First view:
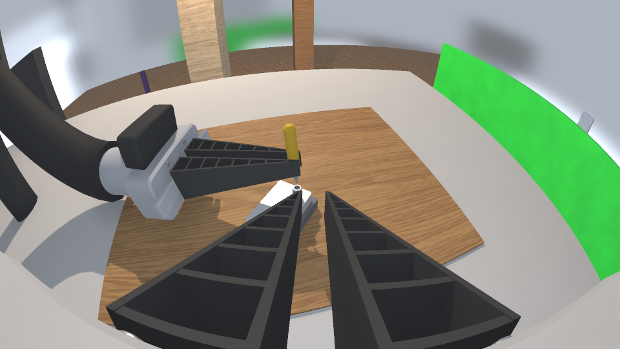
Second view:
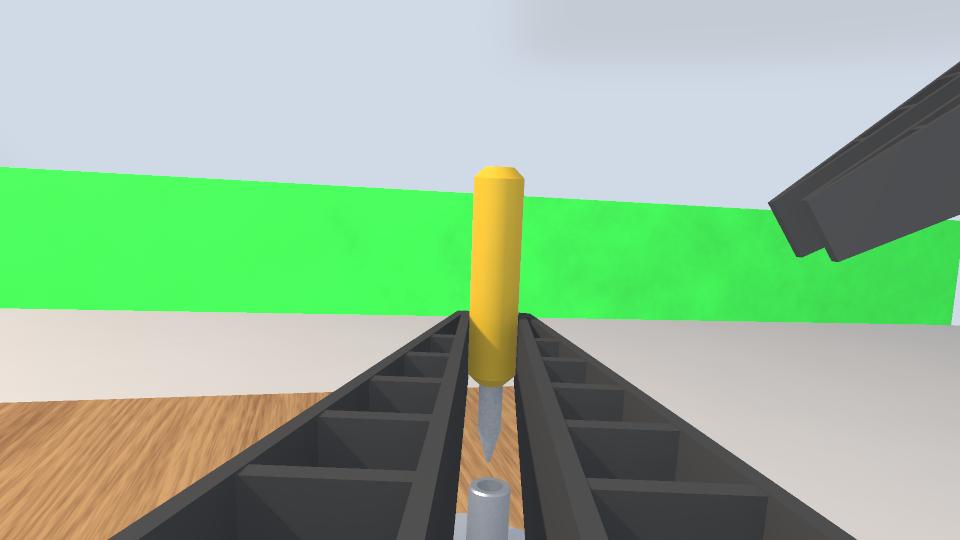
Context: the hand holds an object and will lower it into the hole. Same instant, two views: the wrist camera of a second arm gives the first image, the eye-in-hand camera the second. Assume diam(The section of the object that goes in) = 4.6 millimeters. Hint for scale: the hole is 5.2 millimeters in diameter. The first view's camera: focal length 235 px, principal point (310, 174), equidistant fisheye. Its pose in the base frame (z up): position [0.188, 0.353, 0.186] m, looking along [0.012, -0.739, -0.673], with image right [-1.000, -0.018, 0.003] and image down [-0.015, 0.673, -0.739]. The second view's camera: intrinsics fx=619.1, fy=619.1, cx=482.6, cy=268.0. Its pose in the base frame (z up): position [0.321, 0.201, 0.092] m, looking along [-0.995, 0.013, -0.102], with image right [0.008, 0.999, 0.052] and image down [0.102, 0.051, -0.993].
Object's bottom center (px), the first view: (296, 183)
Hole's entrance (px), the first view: (297, 187)
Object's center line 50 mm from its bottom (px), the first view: (290, 134)
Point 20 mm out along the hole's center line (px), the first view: (296, 170)
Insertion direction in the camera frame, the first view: [0.00, 0.74, 0.67]
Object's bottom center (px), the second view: (488, 461)
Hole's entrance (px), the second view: (489, 485)
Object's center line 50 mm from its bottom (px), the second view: (498, 211)
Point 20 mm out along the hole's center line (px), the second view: (495, 388)
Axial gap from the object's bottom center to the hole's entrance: 4.9 mm
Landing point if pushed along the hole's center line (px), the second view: (486, 485)
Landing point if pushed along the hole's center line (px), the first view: (297, 187)
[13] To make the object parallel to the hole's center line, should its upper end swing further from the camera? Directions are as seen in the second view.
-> Yes
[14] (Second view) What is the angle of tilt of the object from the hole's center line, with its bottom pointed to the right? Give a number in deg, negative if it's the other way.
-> 1
